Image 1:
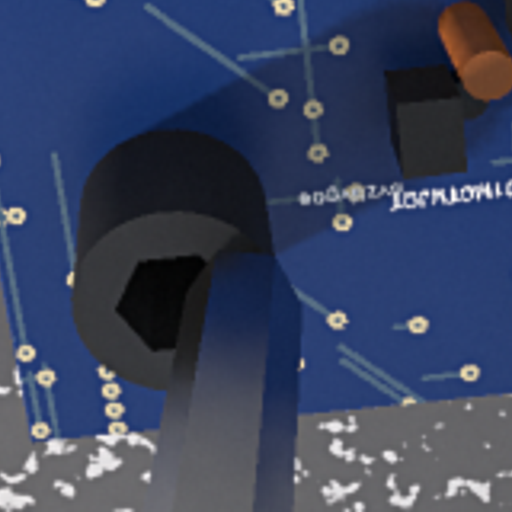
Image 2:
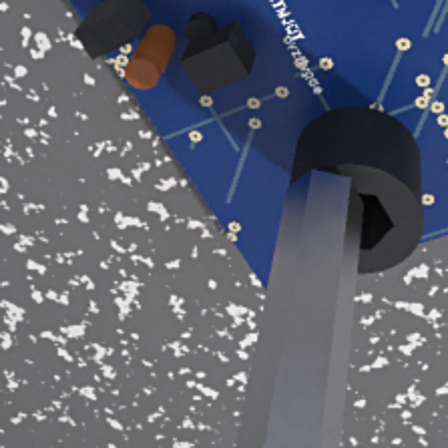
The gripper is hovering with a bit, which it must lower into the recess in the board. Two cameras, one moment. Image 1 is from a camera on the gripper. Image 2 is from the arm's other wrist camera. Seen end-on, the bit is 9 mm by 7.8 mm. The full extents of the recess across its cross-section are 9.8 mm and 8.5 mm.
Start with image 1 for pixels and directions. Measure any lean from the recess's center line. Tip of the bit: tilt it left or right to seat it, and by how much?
Left by 8°
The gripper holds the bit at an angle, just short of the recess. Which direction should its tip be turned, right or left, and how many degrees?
Left, 8 degrees
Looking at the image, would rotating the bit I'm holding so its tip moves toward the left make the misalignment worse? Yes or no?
No
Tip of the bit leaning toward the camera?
No
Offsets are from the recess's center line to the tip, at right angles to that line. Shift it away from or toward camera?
Away
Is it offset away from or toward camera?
Toward
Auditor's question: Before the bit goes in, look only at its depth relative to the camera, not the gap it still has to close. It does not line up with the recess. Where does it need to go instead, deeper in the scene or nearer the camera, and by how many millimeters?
Deeper in the scene, 1 mm
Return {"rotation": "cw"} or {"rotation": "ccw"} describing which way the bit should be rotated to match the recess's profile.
{"rotation": "ccw"}
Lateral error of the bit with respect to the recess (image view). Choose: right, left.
Right
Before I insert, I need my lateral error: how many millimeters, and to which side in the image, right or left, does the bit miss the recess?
5 mm, right
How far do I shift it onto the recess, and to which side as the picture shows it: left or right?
5 mm to the left
